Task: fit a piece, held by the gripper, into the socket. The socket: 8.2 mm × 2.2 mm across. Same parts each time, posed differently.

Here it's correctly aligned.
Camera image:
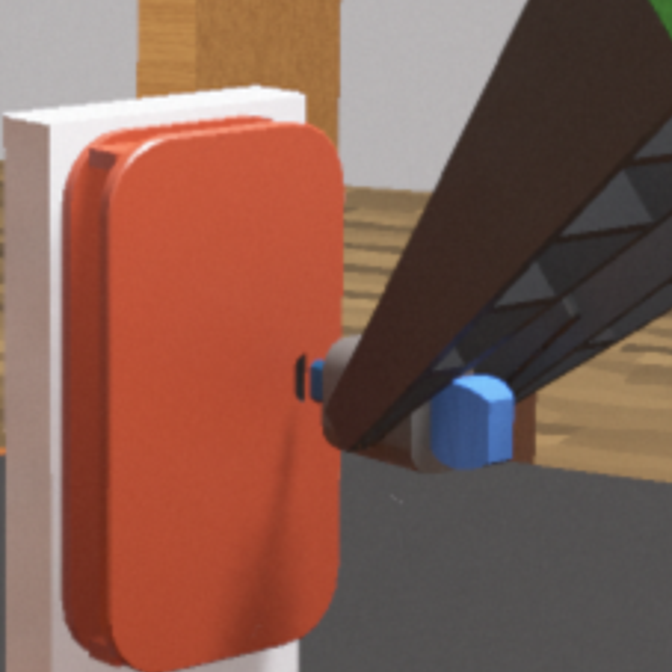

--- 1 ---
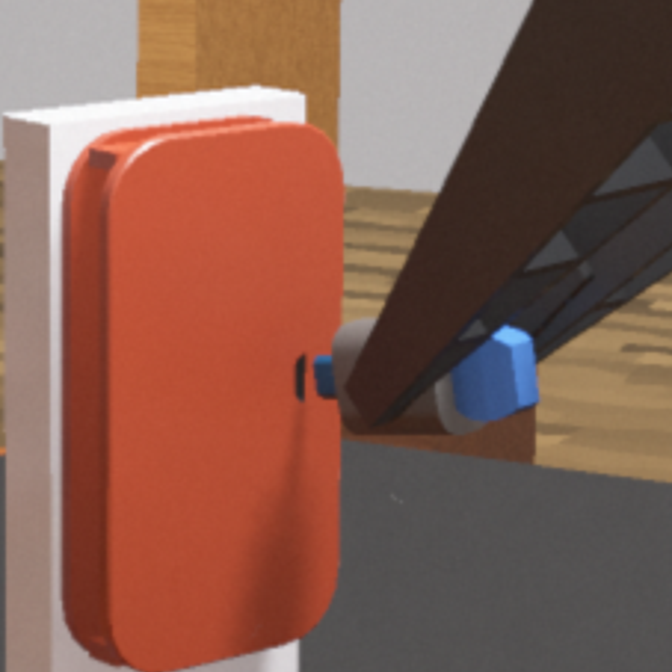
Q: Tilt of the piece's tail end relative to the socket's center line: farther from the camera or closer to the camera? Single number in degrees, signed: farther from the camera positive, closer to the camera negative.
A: 3
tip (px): (317, 378)

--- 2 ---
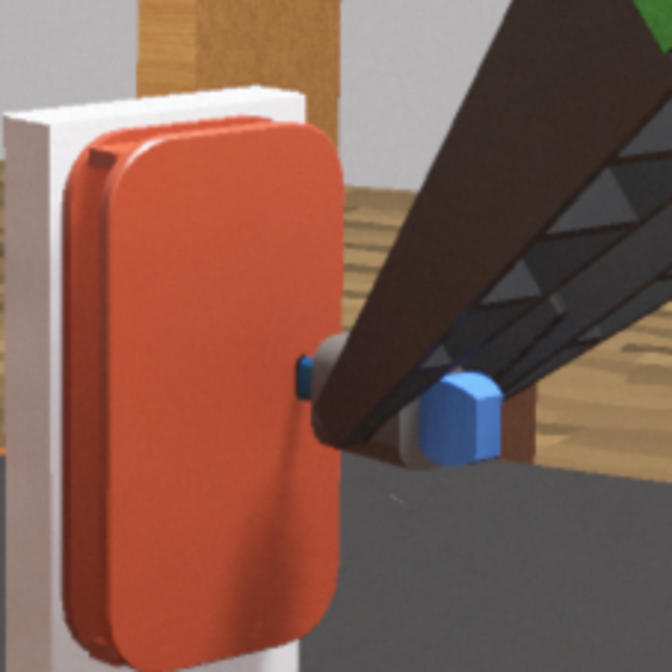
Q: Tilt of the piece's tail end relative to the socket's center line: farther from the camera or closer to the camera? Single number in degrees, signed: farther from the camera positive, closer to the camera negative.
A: 0
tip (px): (302, 378)

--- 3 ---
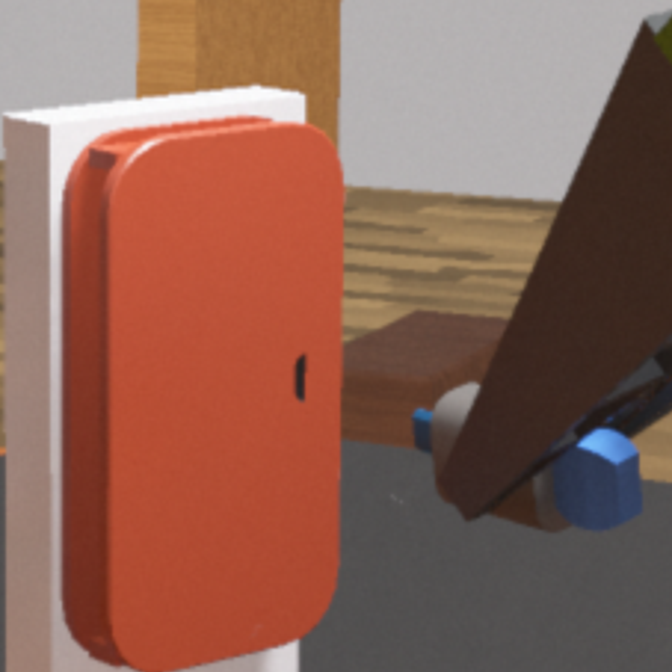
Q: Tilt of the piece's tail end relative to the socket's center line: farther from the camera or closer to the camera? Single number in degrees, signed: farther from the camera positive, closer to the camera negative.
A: 3
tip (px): (416, 431)

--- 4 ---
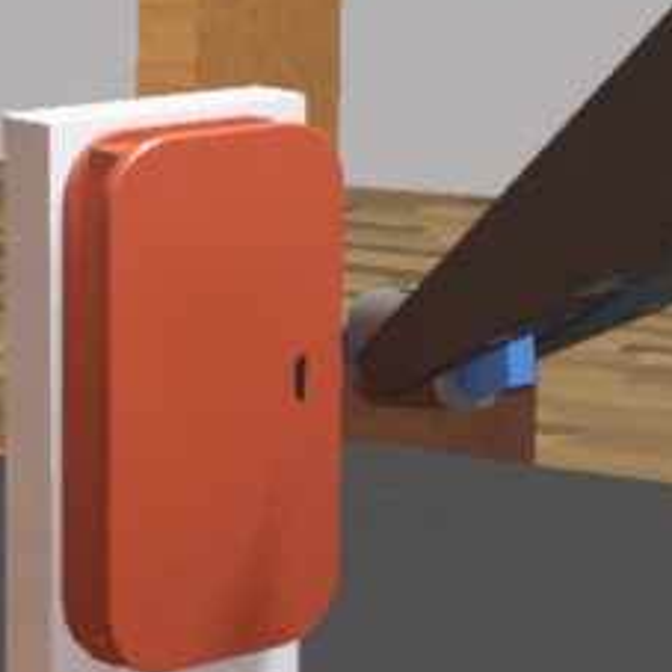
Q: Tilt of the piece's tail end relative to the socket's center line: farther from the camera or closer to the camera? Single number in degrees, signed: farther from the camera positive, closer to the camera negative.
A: -7
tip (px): (344, 346)

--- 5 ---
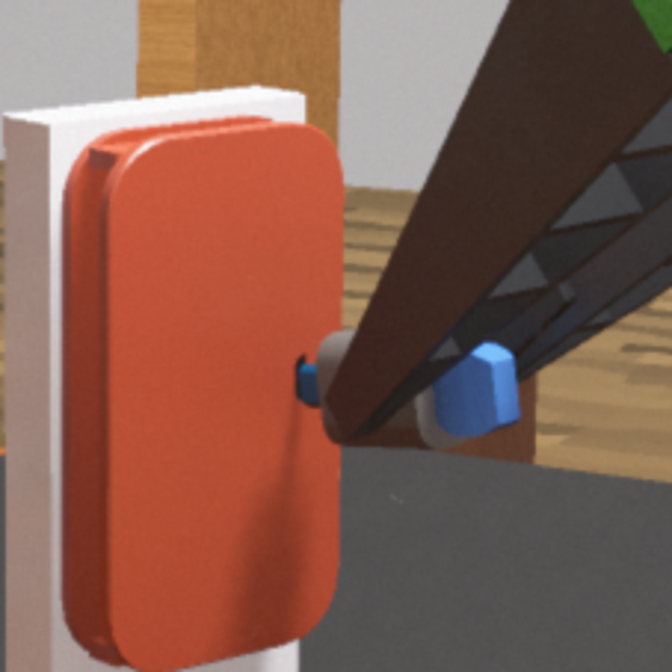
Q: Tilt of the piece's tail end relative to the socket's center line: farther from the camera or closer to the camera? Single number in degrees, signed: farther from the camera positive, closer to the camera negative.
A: 2
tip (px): (303, 386)

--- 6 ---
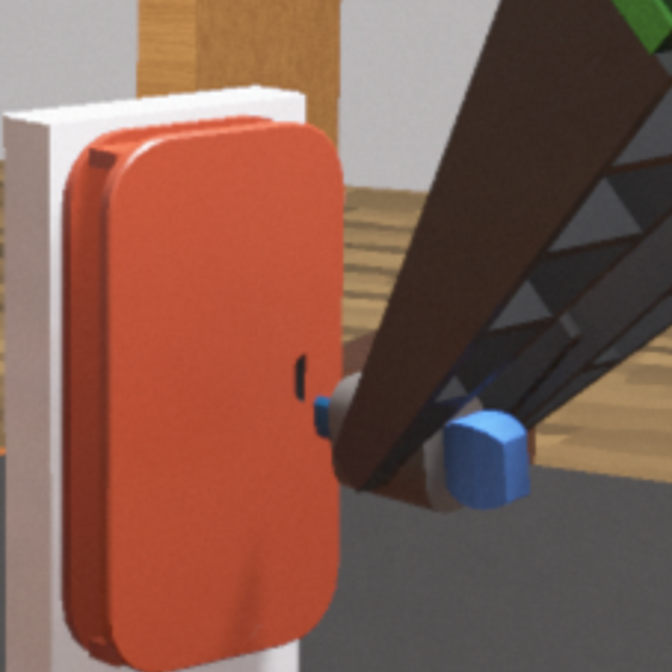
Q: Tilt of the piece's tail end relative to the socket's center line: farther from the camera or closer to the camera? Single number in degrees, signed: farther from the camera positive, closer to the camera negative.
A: 2
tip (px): (316, 417)

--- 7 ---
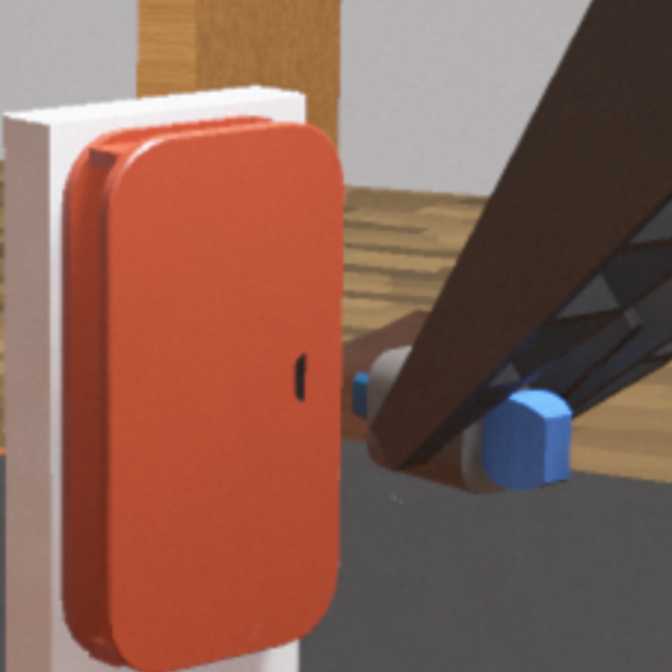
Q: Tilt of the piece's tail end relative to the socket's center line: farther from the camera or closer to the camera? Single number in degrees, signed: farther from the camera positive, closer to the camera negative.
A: 0
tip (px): (355, 395)
